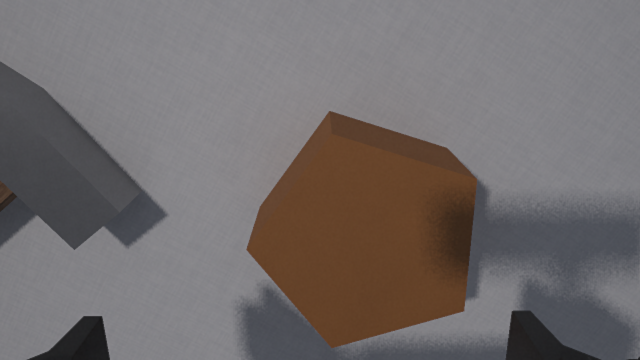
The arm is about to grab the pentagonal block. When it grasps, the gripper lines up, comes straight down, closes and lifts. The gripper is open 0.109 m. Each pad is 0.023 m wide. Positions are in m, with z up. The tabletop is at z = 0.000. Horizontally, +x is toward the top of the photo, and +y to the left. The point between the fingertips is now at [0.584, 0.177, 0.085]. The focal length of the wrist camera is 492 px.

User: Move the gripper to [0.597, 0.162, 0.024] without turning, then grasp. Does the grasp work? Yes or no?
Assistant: Yes

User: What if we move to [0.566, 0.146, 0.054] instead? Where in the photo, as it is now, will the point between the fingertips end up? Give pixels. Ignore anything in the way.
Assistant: [401, 334]

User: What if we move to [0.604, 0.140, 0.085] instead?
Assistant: [451, 284]

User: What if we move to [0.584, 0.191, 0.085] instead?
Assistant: [256, 349]

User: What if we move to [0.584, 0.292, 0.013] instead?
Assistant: [35, 236]
